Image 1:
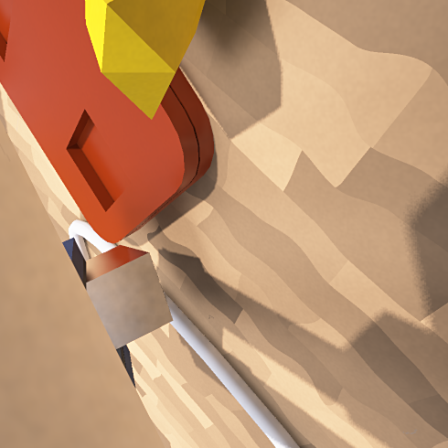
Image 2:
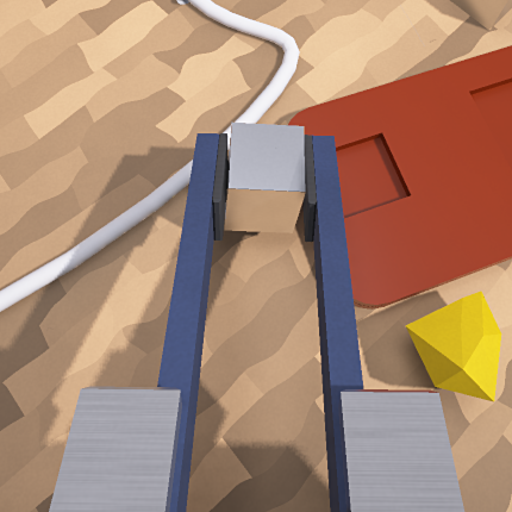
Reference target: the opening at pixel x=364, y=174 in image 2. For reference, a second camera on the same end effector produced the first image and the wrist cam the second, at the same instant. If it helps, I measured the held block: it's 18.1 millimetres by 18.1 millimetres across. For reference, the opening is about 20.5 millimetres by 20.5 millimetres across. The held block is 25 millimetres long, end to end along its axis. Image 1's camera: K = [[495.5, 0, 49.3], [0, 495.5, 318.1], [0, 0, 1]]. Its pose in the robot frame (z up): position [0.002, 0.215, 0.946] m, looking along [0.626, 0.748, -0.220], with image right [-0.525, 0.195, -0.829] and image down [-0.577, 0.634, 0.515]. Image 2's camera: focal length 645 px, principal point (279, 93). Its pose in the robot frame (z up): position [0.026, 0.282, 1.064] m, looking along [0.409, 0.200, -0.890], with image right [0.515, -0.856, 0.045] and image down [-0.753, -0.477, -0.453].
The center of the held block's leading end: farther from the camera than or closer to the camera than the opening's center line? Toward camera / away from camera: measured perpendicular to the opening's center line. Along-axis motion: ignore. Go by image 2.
closer

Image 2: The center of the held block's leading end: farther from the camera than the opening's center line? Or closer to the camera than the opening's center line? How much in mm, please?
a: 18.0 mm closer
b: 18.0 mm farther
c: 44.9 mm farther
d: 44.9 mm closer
a

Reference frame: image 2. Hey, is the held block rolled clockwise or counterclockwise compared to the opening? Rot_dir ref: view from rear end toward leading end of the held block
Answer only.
clockwise

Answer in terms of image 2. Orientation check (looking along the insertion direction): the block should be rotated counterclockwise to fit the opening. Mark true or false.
True

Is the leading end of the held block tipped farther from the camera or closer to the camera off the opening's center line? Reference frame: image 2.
closer

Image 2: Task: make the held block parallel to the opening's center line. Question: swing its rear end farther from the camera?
no

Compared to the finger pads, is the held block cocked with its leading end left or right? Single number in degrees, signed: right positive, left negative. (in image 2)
-5
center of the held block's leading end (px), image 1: (145, 280)
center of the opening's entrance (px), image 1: (96, 164)
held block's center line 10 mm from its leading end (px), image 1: (110, 297)
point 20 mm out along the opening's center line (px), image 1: (30, 200)
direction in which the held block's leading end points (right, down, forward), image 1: [0.89, -0.43, 0.12]
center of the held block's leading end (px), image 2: (259, 200)
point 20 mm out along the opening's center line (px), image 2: (376, 147)
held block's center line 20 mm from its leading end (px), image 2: (265, 165)
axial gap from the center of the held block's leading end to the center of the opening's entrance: 5.0 mm
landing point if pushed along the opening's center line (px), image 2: (258, 205)
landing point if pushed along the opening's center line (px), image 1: (161, 271)
